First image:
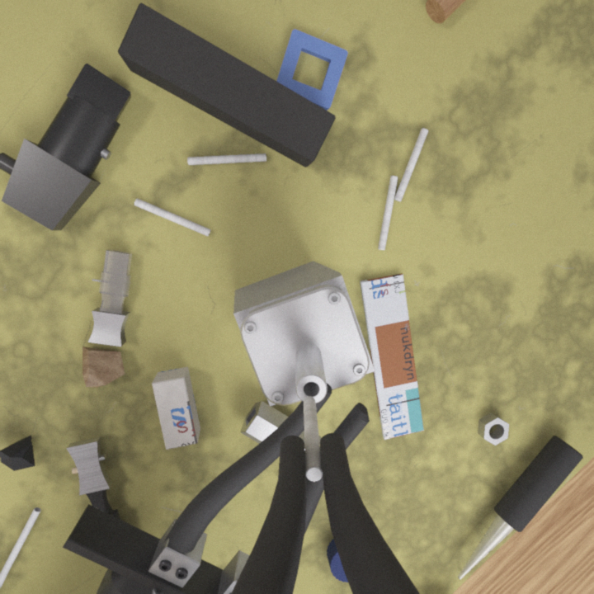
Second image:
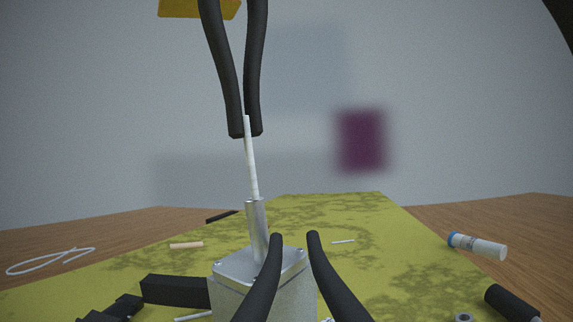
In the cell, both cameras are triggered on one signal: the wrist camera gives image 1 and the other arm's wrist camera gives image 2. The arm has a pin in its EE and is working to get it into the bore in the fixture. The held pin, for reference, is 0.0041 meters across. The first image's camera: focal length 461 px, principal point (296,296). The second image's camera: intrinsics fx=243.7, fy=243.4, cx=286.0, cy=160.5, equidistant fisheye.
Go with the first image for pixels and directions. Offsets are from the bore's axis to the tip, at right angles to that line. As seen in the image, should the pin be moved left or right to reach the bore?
Right
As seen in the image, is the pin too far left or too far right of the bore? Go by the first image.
Too far left
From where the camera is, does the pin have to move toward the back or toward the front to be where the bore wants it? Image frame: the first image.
front
